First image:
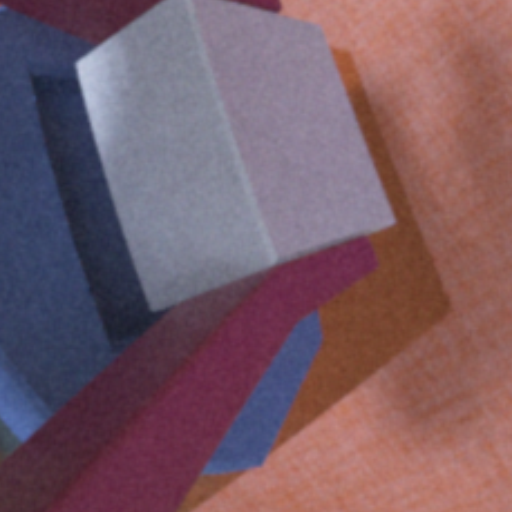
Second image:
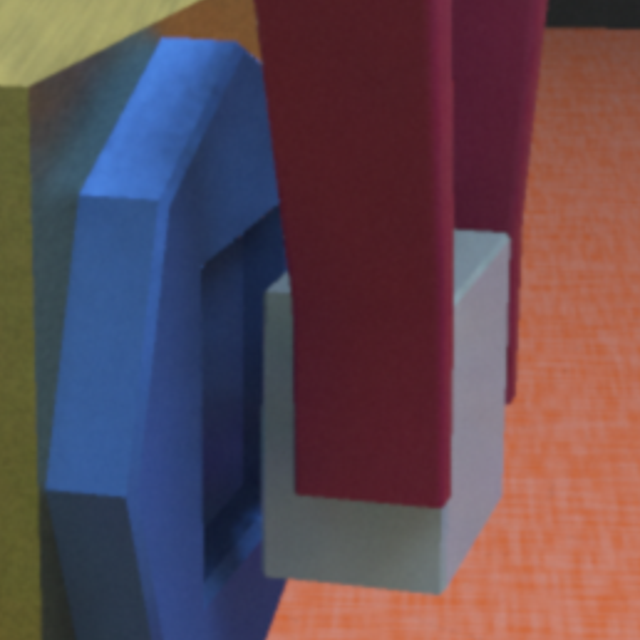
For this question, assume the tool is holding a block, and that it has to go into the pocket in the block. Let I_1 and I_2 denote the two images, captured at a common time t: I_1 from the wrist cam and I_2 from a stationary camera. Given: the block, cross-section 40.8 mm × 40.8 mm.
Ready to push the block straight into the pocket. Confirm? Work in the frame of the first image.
Yes. It's lined up and straight, so guide it straight in.
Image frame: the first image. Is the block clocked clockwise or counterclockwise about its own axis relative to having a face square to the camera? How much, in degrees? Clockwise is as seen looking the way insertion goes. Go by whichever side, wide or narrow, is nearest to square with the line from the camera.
13.3 deg clockwise
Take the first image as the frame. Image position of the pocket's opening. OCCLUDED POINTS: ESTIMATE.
[162, 190]
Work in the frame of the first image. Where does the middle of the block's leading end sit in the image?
[188, 177]
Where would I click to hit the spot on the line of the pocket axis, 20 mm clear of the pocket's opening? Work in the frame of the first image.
[241, 149]
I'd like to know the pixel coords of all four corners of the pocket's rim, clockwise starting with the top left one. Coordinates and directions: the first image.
[36, 70], [202, 82], [273, 283], [117, 340]
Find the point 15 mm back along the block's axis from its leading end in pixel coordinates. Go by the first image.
[250, 145]
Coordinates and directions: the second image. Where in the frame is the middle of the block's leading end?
[300, 392]
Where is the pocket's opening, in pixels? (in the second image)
[252, 390]
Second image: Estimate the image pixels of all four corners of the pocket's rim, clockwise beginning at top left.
[205, 275], [294, 200], [293, 489], [206, 594]
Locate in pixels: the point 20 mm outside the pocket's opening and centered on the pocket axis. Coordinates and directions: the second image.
[388, 401]
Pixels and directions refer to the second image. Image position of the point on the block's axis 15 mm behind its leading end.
[402, 401]
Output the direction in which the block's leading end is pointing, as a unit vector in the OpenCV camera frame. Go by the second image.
[-0.96, -0.08, 0.27]
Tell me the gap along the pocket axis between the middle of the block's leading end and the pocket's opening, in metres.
0.007
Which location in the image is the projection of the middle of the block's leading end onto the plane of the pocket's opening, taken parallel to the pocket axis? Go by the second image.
[252, 388]
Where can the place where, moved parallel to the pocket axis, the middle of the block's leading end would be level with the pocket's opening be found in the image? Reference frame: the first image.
[162, 191]
